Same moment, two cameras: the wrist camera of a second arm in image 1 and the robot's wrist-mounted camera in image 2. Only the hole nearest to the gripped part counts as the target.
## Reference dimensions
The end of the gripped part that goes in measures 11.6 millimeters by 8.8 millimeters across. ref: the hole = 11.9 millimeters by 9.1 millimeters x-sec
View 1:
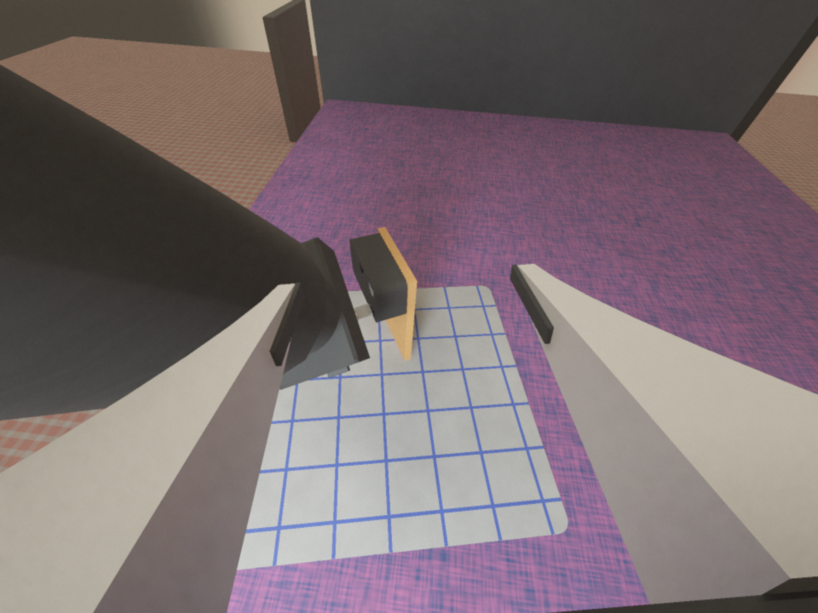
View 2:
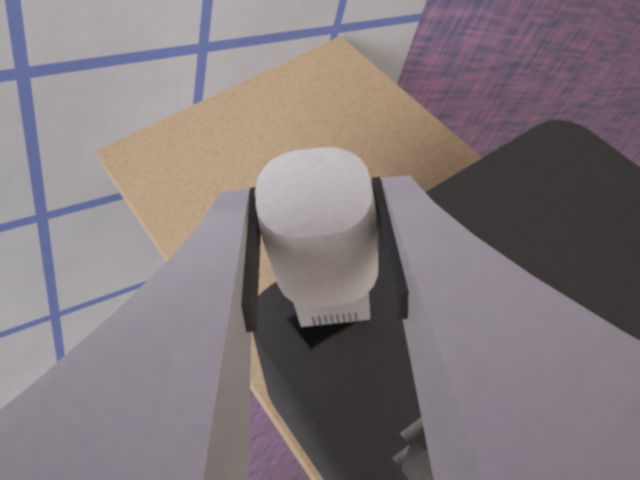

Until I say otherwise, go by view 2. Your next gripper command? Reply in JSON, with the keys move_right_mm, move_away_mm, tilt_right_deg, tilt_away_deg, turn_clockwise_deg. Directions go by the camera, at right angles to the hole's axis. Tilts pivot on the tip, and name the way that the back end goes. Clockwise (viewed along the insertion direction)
{"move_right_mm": -1.0, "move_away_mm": -0.8, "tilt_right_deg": 4, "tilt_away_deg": 5, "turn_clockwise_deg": -31}
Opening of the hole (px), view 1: (372, 309)
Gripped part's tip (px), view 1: (369, 309)
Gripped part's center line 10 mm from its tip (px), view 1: (360, 312)
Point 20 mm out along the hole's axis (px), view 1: (352, 315)
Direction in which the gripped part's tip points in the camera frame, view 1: [0.87, -0.33, 0.36]
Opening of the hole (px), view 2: (328, 315)
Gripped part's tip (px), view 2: (334, 305)
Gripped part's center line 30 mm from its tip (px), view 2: (316, 211)
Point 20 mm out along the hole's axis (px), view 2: (326, 252)
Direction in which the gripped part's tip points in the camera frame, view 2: [0.09, 0.49, 0.87]
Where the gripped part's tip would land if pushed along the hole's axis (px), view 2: (334, 311)
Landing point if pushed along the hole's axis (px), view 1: (372, 308)
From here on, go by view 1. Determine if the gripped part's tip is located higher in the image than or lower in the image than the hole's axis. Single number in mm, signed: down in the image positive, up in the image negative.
-1.0
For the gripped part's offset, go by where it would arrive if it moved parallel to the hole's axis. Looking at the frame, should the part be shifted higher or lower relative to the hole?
Lower
